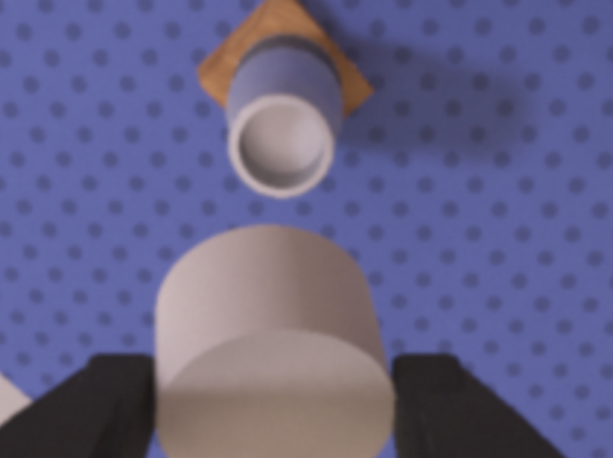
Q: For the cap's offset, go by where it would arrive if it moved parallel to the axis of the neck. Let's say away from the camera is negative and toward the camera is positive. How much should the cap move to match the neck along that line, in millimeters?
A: -3.9 mm
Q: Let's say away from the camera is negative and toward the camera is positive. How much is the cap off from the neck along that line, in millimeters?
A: +3.9 mm
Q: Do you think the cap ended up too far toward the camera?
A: Yes
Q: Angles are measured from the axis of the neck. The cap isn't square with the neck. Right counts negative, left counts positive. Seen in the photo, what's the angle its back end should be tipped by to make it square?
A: 8°
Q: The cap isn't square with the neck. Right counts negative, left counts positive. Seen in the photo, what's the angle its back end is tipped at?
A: -8°
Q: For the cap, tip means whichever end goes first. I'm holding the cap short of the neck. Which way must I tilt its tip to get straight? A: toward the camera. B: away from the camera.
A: B
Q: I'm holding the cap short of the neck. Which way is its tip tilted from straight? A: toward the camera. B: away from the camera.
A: A
